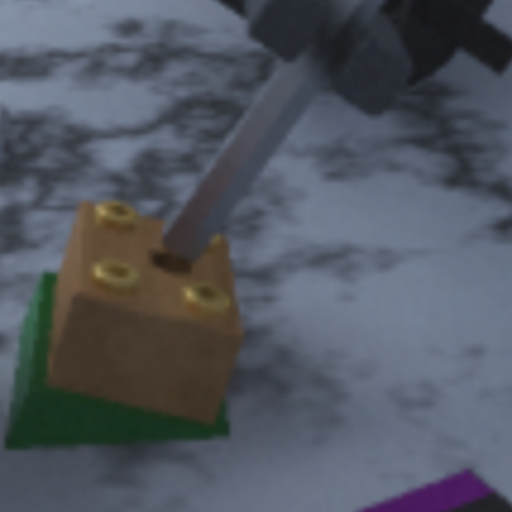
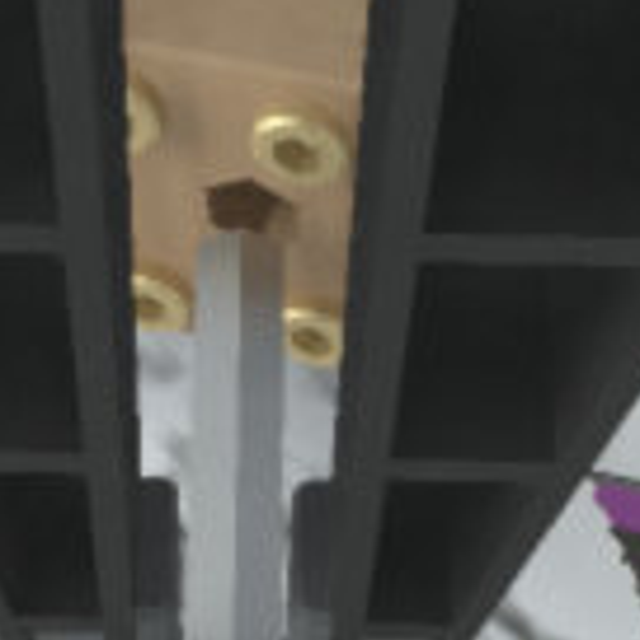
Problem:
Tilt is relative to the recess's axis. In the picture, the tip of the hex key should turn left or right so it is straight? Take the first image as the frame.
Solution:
right
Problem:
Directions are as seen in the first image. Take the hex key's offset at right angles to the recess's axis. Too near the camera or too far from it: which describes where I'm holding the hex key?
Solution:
Too near the camera.
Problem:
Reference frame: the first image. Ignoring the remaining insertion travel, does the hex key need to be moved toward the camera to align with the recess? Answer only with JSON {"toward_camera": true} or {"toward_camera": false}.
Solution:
{"toward_camera": false}
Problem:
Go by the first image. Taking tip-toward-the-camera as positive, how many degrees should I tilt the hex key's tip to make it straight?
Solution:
-3 degrees
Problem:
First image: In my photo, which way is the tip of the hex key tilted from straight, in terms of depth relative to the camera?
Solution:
Toward the camera
